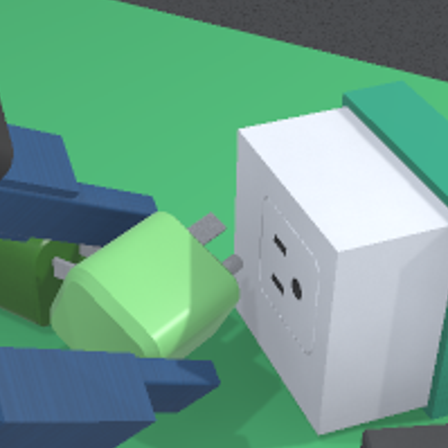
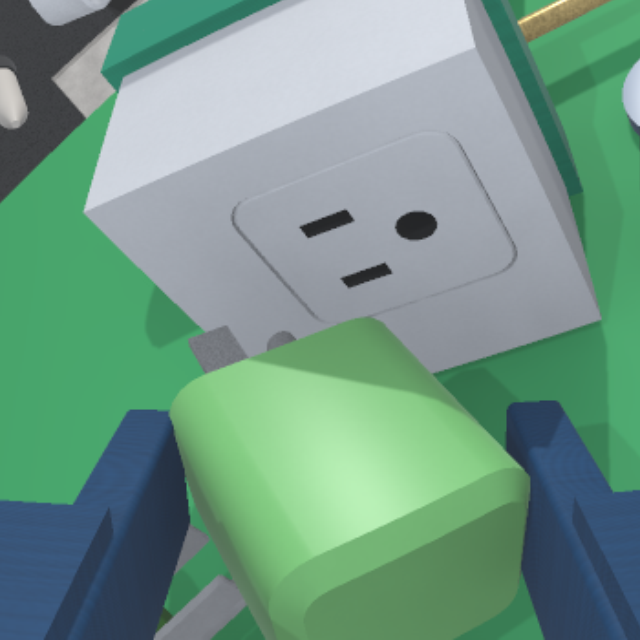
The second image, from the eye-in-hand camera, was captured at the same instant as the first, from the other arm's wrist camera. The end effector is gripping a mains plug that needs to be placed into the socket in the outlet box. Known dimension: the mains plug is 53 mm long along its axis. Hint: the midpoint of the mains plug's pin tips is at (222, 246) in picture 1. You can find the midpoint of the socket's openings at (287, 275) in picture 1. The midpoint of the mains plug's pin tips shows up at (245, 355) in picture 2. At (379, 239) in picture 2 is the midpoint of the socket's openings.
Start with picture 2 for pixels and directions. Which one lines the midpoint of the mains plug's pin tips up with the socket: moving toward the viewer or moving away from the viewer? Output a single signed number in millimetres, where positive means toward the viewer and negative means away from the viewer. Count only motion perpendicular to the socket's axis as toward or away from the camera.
+19.4

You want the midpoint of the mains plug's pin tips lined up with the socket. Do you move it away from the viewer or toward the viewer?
Toward

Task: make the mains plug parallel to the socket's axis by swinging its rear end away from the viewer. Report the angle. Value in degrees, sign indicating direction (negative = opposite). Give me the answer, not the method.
+18

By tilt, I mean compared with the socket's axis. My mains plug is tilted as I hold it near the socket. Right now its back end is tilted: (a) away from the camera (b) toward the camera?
b

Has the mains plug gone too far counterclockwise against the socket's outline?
No

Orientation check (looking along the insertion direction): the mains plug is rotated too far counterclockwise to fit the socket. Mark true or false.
False

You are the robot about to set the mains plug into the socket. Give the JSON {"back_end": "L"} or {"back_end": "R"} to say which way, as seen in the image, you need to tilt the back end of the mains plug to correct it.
{"back_end": "L"}

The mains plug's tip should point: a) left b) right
b

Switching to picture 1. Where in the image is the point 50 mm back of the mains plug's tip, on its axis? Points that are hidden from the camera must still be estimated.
(103, 334)

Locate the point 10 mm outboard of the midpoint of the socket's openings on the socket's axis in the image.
(251, 284)

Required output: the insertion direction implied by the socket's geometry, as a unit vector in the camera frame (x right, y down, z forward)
[0.95, -0.23, 0.21]

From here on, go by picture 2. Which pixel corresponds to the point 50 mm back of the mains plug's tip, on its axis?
(409, 589)

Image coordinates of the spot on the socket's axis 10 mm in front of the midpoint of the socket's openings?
(382, 293)

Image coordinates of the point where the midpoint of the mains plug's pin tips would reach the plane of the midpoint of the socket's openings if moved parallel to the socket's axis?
(247, 319)

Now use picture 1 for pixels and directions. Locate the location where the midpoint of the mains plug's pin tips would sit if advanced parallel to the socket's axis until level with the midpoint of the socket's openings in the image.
(245, 241)
